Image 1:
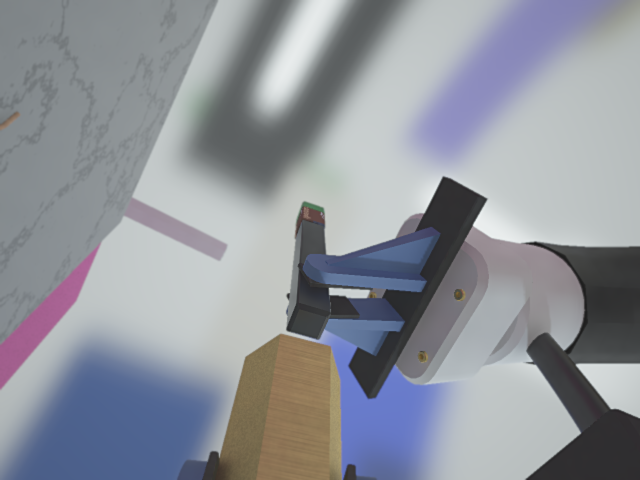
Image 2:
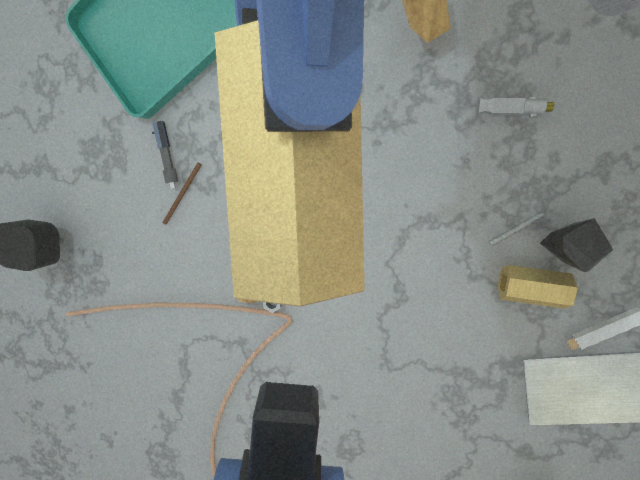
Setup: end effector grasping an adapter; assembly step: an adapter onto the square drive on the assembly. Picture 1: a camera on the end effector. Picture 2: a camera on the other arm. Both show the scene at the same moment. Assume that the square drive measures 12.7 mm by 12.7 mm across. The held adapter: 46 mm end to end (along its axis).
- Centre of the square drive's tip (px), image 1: (308,324)
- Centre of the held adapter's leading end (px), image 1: (293,367)
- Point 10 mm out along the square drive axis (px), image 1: (307,343)
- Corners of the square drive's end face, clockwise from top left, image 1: (298,307), (328,316), (317,340), (288,332)
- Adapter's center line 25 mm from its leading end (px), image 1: (283,455)
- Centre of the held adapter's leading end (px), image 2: (299,285)
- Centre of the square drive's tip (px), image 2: (288,396)
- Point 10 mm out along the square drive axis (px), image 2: (293,350)
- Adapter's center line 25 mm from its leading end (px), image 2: (293,162)
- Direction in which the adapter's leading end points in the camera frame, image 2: [0.04, 0.99, 0.14]
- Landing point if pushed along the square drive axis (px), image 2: (289,385)
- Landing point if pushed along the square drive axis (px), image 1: (296,321)
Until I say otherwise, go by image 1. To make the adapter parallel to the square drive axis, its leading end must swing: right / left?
Left
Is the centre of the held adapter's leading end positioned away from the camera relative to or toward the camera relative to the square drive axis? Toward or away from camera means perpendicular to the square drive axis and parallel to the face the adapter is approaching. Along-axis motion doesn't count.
Toward
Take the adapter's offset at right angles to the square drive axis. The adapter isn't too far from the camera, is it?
No, it isn't.
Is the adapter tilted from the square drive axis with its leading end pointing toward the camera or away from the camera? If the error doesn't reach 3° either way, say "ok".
Toward
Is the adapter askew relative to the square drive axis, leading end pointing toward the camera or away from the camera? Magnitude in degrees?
Toward, 7.7°
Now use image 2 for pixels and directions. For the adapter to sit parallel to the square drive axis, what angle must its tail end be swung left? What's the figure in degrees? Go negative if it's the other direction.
-8.1
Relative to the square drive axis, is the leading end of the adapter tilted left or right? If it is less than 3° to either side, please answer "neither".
Right
